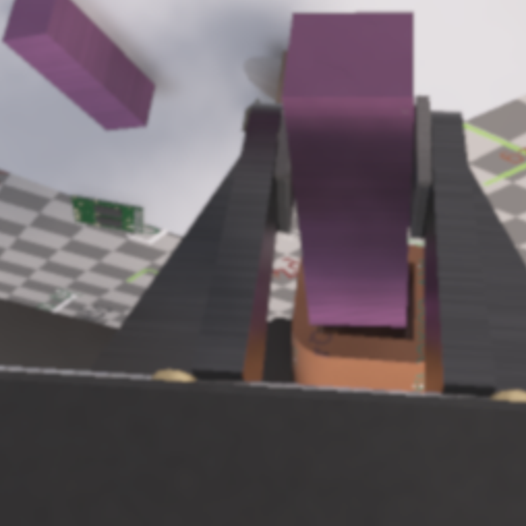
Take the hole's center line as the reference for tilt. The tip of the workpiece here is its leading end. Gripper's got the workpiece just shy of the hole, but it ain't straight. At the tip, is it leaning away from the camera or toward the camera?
Away
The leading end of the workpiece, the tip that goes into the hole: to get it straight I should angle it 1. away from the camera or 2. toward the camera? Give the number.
2
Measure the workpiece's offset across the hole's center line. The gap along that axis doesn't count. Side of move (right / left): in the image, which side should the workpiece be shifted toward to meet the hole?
Right
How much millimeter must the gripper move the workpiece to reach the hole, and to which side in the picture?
2 mm to the right
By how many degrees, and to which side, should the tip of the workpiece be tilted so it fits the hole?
3° to the left
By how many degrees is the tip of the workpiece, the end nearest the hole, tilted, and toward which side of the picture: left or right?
3° to the right
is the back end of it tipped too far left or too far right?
left
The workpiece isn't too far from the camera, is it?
No, it isn't.
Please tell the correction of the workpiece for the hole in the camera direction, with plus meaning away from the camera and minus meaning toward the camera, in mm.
+5 mm
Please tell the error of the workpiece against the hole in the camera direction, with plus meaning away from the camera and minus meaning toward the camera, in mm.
-5 mm
